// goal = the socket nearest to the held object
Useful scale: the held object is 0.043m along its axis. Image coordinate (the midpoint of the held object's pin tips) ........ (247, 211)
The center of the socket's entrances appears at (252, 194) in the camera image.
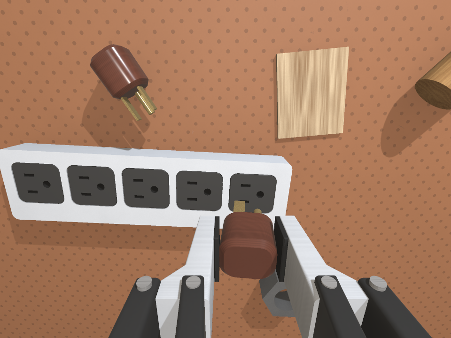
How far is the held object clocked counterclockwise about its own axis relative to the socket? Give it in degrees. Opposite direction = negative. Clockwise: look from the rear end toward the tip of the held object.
3

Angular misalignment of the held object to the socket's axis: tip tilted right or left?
Right

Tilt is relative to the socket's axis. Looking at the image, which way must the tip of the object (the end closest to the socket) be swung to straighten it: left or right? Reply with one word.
left
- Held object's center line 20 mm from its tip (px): (247, 231)
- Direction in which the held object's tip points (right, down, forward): [0.10, -0.37, 0.93]
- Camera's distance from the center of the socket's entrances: 16.7 cm
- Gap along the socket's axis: 25 mm
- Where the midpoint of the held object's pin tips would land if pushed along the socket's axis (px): (244, 194)
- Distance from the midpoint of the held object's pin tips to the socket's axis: 5 mm
